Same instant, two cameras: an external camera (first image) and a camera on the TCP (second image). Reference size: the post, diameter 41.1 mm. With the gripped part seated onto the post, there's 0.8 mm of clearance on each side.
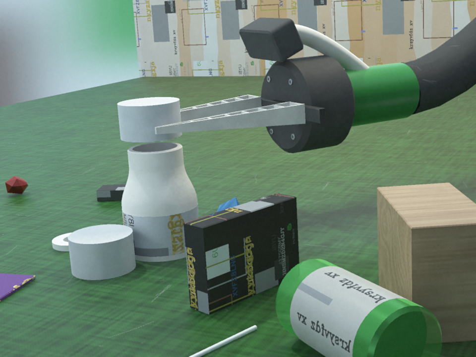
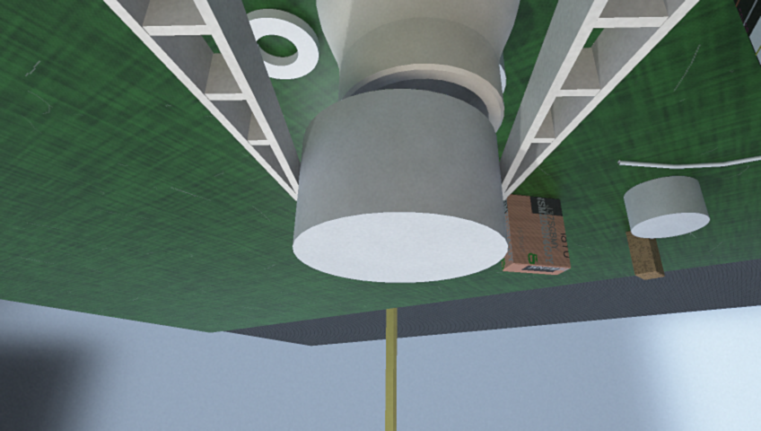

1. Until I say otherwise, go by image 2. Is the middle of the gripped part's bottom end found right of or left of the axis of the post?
Left

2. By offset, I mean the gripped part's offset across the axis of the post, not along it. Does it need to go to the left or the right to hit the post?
right

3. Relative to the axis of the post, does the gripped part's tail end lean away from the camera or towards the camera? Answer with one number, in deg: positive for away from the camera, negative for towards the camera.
0

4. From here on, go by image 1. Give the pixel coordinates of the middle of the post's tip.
[154, 147]

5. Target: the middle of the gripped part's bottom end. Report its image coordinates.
[151, 136]

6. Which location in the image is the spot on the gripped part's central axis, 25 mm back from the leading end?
[148, 103]

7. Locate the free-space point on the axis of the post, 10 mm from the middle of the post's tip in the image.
[153, 134]

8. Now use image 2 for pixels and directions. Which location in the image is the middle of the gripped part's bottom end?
[399, 150]

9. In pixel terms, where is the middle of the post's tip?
[419, 124]

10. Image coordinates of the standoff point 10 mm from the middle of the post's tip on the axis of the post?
[420, 159]

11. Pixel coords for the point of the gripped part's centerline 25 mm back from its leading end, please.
[399, 247]

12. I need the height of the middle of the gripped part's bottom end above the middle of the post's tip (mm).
7.4 mm

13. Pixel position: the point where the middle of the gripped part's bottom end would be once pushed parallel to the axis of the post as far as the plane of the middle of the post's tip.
[399, 124]

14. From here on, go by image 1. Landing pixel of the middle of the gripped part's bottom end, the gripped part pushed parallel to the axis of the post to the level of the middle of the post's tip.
[152, 146]

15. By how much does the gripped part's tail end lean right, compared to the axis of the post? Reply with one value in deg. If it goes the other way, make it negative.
0
